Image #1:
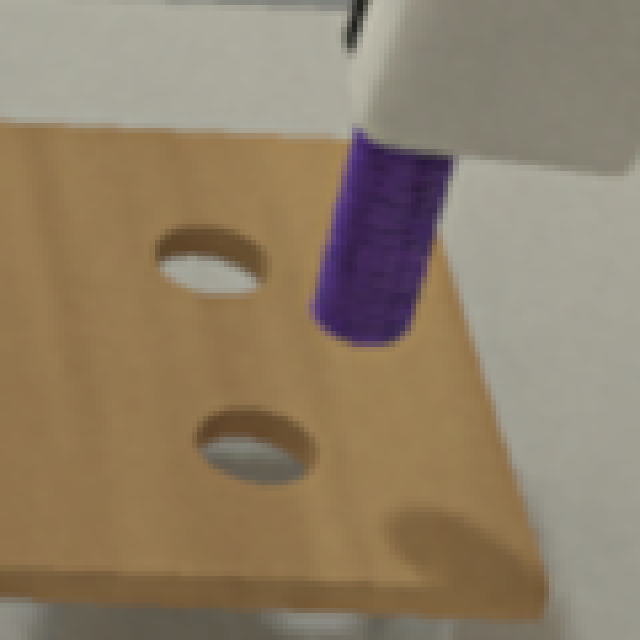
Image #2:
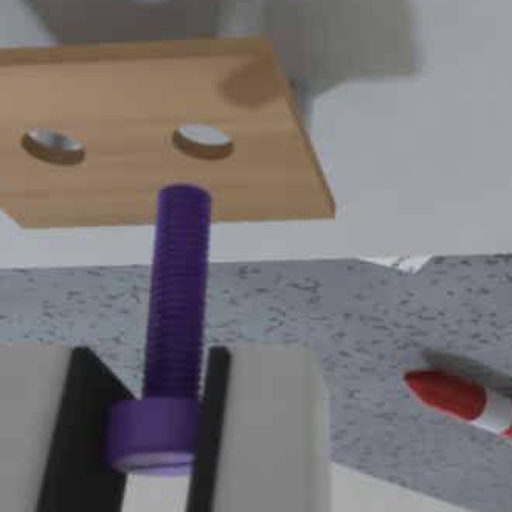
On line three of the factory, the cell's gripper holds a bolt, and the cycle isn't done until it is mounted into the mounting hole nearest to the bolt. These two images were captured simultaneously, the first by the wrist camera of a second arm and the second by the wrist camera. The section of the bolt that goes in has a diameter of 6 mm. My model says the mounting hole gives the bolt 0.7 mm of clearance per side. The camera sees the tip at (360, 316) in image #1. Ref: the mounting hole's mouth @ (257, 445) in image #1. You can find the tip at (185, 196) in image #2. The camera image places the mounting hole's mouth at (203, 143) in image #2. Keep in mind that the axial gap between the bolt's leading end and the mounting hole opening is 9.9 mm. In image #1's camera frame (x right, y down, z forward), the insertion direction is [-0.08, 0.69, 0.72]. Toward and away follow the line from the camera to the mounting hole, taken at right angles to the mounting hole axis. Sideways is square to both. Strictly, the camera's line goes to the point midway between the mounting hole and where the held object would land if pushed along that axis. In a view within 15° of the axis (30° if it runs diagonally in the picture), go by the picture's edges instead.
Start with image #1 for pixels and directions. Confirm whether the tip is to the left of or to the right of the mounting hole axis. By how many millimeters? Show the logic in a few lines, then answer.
Tip at (360, 316), mounting hole at (257, 445)
Gap along the axis ≈ 9.9 mm
Pushed straight in, it lands at (323, 454)
Its miss has a component of 66.7 px to the right
Scale that way ≈ 17.22 px/mm
Offset = 66.7 / 17.22 = 3.9 mm
So: Right, 3.9 mm

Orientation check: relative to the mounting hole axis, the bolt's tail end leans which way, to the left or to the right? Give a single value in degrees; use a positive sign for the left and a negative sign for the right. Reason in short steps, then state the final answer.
Tip at (360, 316)
10 mm back along its center line: (397, 172)
If it were straight, that would be at (400, 166)
The difference has a component of 1.0 px to the left
At about 18.43 px/mm, that's 1.0 / 18.43 = 0.1 mm
Its tail end leans asin(0.1 / 10) = 1° that way, so its tip points to the right
So: 1

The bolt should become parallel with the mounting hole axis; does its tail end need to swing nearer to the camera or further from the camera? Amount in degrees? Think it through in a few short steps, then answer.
Tip at (360, 316)
10 mm back along its center line: (397, 172)
If it were straight, that would be at (400, 166)
The difference has a component of 6.3 px nearer to the camera
At about 9.88 px/mm, that's 6.3 / 9.88 = 0.6 mm
Its tail end leans asin(0.6 / 10) = 3° that way, so its tip points further from the camera
So: Further, 3°
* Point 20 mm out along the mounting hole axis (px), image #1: (329, 154)
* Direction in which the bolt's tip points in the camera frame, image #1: [-0.05, 0.65, 0.76]
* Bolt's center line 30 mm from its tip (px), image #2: (166, 457)
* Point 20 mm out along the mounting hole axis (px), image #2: (181, 292)
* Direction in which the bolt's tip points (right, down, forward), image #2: [-0.06, -0.93, 0.37]
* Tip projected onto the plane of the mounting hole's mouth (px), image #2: (196, 123)

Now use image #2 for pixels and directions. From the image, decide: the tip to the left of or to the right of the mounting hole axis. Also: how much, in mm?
Left, 1.1 mm

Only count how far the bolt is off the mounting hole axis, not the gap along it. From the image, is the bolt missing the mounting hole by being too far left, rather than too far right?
Yes
